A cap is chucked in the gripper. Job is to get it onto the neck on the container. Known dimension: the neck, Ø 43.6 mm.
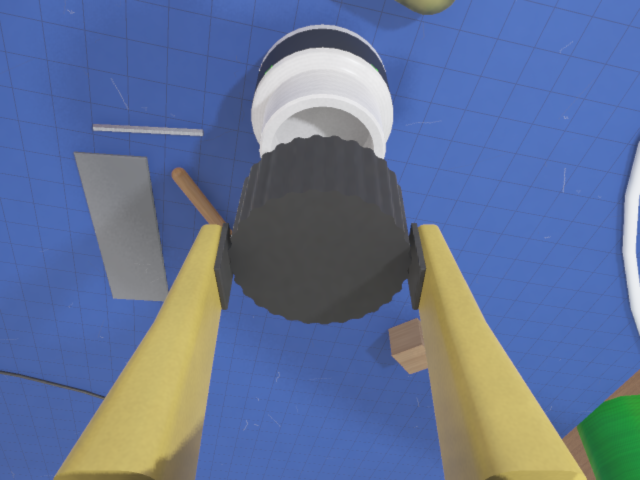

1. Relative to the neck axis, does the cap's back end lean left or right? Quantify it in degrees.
1 deg left
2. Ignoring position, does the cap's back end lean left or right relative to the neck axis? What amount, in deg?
1 deg left
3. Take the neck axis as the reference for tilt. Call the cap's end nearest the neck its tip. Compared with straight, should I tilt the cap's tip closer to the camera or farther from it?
Closer to the camera.
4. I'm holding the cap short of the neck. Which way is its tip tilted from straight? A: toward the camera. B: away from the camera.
B
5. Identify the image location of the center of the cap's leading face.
(321, 205)
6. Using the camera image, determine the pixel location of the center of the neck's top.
(322, 153)
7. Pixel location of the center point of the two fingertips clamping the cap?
(320, 243)
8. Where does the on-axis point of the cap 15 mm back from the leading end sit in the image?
(320, 237)
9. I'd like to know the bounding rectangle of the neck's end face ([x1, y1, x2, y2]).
[262, 97, 382, 200]
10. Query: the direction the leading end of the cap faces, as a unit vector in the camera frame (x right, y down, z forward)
[0.03, -0.65, 0.76]
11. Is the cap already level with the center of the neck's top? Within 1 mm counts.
no
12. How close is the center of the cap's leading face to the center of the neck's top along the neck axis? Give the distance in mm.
29 mm
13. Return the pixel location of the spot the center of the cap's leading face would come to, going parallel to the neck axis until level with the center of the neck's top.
(321, 153)
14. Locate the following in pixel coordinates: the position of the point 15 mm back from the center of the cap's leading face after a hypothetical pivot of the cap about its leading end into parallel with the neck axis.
(321, 239)
